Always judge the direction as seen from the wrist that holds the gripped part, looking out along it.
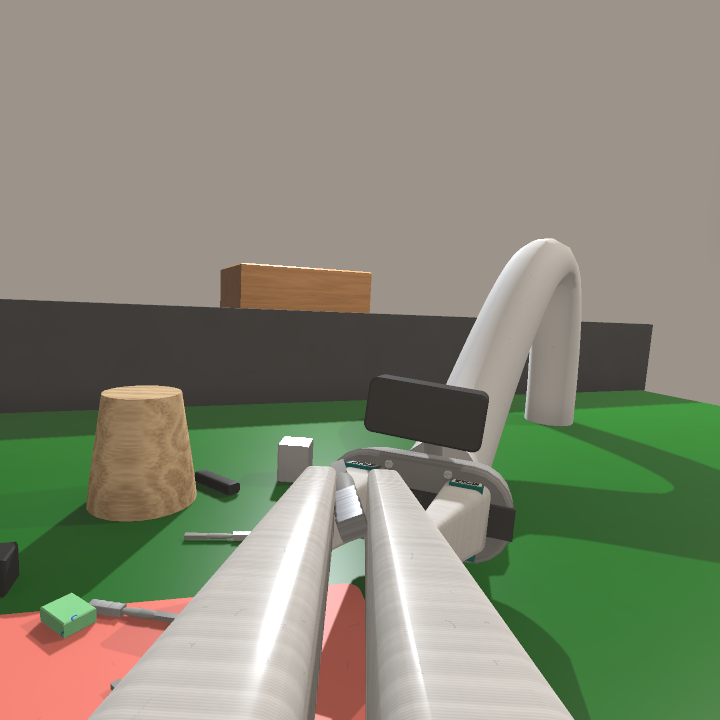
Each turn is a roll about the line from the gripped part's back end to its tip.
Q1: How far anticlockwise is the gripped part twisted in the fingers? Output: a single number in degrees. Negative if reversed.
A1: +21
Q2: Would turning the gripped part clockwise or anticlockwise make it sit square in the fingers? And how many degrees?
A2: 21 degrees clockwise
